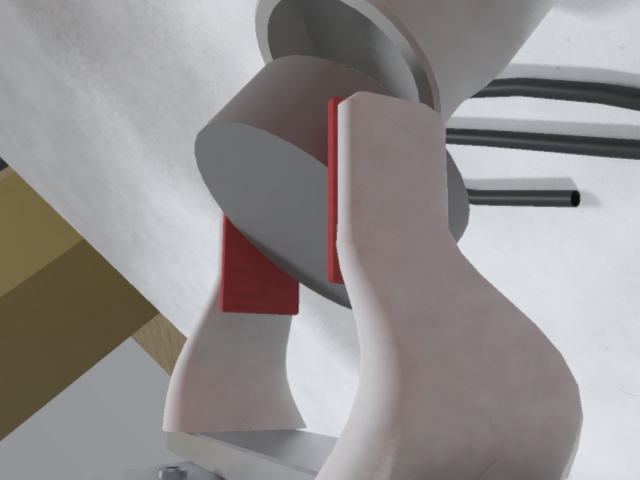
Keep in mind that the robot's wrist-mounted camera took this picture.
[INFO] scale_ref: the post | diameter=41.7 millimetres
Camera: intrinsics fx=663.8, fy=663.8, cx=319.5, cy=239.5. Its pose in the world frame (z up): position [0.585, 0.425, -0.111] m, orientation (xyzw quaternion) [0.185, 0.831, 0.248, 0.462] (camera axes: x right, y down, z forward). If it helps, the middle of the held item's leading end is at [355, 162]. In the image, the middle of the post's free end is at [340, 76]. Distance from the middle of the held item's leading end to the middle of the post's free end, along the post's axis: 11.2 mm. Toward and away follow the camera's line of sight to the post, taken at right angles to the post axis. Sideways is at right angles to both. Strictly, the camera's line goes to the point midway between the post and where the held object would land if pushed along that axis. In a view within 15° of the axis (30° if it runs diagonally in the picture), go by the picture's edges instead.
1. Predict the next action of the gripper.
Move the held item 12.5 mm left and 0.6 mm to the near side. Then guide it straight on.

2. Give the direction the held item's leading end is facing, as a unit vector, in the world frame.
[-0.01, -0.17, -0.98]

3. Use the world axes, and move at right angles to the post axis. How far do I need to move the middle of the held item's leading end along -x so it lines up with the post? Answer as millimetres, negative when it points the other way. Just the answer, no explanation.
-2.5

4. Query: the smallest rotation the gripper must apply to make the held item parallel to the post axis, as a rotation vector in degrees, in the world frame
[1, -1, 0]

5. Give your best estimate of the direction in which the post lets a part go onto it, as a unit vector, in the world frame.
[0.00, -0.16, -0.99]

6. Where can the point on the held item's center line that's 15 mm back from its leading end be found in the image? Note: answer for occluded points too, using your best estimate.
[306, 220]

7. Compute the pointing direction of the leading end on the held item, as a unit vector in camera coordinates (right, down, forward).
[0.58, -0.72, 0.39]

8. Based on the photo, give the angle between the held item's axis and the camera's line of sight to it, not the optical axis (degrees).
60°

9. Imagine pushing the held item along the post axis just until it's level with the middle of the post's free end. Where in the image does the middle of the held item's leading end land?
[388, 122]
